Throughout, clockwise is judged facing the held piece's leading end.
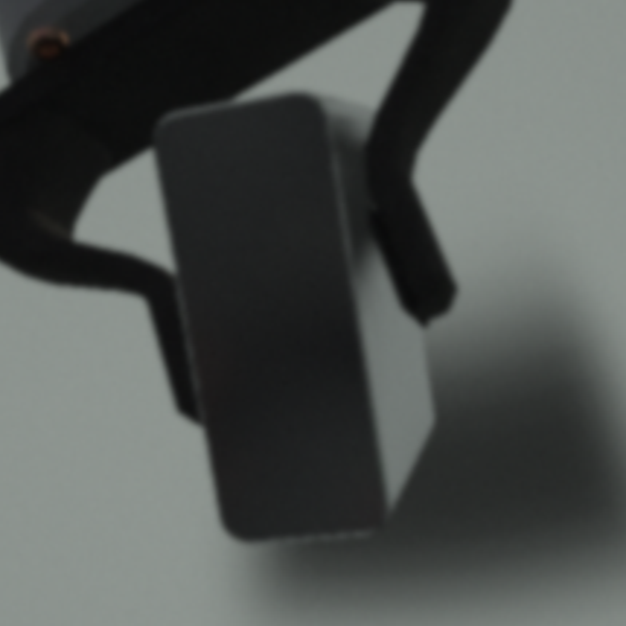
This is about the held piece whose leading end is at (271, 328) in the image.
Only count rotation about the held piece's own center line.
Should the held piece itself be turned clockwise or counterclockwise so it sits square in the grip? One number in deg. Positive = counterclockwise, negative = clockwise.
19
